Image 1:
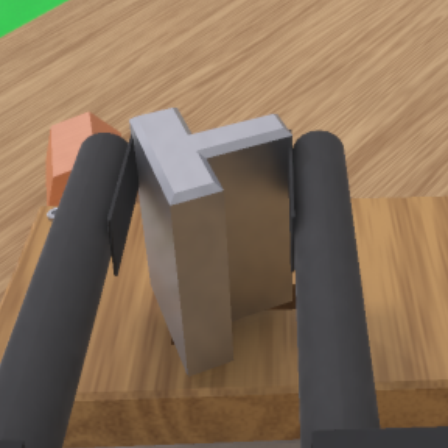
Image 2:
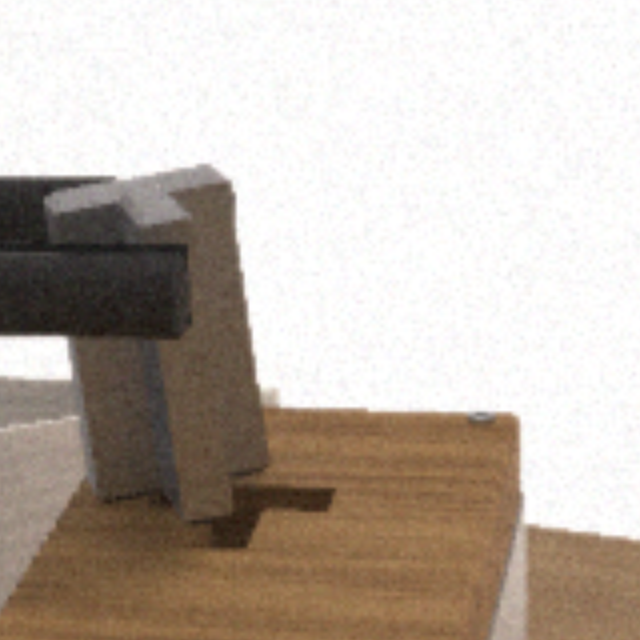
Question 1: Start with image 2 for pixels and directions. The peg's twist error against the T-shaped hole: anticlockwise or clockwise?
The twist error is anticlockwise.
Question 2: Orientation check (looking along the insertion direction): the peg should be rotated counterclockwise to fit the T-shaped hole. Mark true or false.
False
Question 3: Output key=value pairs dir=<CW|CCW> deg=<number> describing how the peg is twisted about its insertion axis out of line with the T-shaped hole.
dir=CCW deg=22
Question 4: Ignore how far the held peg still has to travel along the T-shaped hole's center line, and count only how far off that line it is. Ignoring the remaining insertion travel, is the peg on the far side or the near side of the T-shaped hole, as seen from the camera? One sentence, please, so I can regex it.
It is on the far side.
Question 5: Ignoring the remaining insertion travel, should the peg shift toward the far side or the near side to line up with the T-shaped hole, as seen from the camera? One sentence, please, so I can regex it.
It should shift toward the near side.
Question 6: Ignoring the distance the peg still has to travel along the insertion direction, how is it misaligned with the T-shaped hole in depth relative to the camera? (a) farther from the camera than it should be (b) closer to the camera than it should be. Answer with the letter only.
a
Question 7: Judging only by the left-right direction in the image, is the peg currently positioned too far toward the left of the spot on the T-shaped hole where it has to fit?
Yes
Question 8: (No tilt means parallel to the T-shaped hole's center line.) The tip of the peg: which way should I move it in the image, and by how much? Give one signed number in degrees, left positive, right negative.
6°
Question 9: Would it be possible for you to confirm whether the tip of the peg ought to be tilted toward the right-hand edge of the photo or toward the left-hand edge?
It ought to be tilted toward the left-hand edge.
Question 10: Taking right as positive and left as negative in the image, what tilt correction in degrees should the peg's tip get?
-6°
